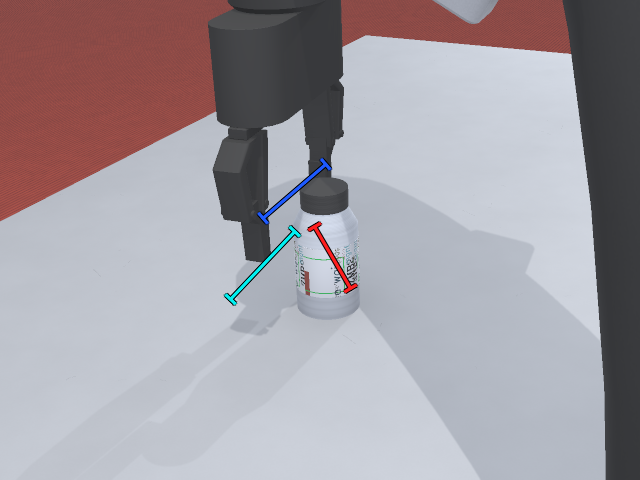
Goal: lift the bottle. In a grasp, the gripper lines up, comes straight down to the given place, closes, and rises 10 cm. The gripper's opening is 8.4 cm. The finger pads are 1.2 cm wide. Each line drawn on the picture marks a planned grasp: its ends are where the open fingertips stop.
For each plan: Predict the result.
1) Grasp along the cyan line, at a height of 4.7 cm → A finger hits the bottle on the way in.
